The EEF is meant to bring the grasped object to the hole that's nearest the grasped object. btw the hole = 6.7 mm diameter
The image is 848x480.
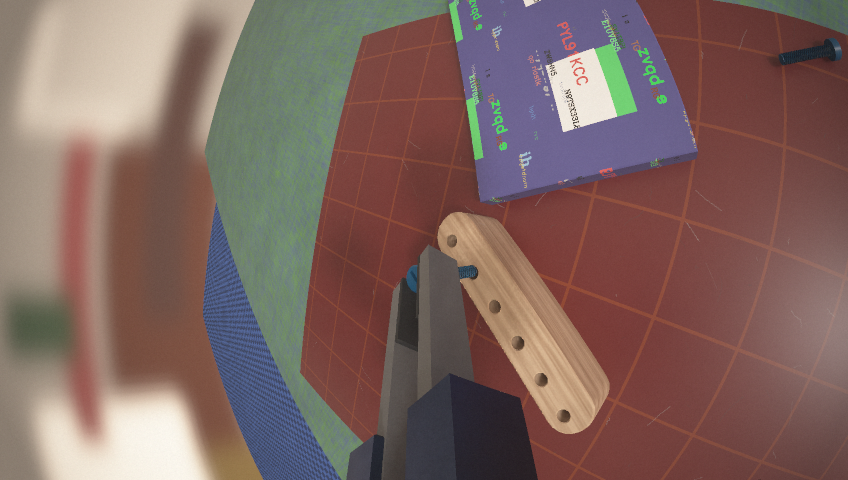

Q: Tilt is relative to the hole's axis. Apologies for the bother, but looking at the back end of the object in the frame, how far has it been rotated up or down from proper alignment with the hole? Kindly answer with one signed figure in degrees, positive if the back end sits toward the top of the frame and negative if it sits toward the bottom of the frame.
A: -2°

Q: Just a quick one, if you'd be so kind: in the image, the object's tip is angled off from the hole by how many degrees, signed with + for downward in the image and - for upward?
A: -2°
